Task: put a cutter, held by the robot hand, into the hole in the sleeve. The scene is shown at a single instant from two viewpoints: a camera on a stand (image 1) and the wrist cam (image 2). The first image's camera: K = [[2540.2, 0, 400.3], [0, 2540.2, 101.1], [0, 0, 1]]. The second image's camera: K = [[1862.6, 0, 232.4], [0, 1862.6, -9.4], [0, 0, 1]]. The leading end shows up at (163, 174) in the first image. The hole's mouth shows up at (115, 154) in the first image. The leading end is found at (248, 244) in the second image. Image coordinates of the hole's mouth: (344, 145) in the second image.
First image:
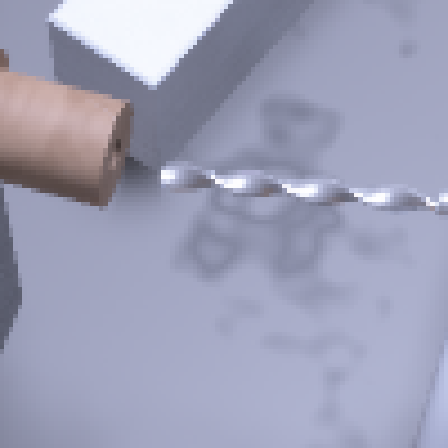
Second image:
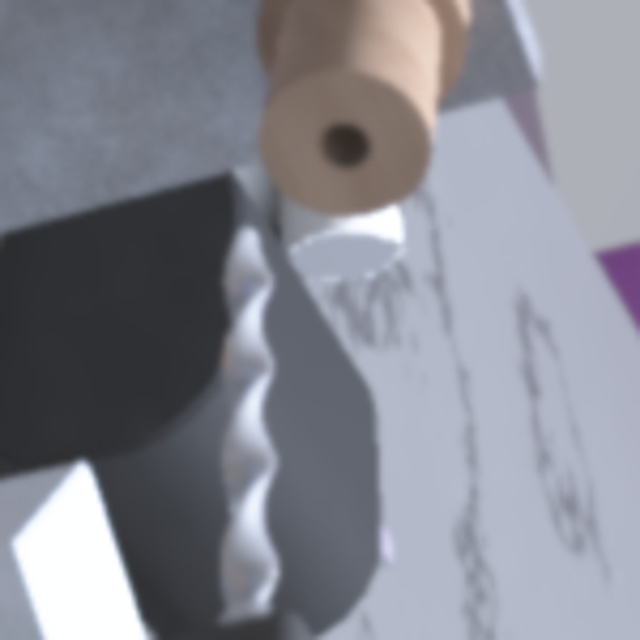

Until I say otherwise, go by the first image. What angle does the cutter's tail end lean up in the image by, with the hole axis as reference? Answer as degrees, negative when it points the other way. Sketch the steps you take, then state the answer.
Leading end at (163, 174)
30 mm back along its center line: (433, 202)
If it were straight, that would be at (425, 243)
The difference has a component of 41.8 px up in the image
At about 9.17 px/mm, that's 41.8 / 9.17 = 4.6 mm
Its tail end leans asin(4.6 / 30) = 9° that way, so its leading end points down in the image
Answer: 9

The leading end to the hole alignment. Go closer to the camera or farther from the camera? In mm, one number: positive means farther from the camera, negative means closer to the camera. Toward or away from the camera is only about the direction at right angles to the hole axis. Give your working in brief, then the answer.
The first image: leading end at (163, 174), hole at (115, 154)
The second image: leading end at (248, 244), hole at (344, 145)
Let g be the gap along the axis, d the offset away from the first image's camera, and s the offset downward in the first image
s ≈ 0.8 mm
In the first image it looks 5.6 mm out along the axis: 0.98 g + 0.2 d = 5.6
In the second image it looks 7.5 mm out along the axis: 0.53 g + 0.69 d - 0.48 s = 7.5
Solving: g = 4.0 mm, d = 8.3 mm
Answer: -8.3
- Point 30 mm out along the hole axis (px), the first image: (385, 225)
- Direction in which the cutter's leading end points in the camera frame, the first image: [-0.99, -0.10, 0.10]
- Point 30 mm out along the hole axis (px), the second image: (300, 443)
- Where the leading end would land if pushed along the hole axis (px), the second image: (255, 211)
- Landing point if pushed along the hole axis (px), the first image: (128, 165)
